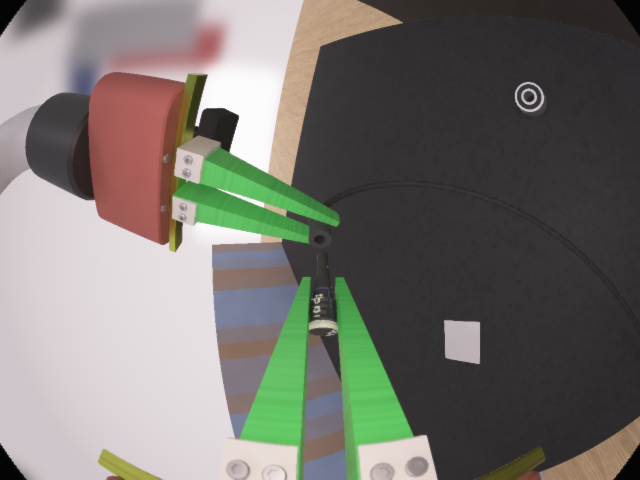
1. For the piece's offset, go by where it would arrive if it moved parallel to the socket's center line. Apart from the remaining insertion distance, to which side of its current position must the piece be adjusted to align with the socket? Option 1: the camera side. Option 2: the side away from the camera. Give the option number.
1

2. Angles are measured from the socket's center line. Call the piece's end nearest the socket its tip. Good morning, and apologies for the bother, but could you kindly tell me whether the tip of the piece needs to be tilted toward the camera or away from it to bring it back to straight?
Away

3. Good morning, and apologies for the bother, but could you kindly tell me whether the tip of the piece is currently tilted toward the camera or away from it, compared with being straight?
Toward

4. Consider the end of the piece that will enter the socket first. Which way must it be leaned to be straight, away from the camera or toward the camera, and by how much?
Away from the camera, 11.2°

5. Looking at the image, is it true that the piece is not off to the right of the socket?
No
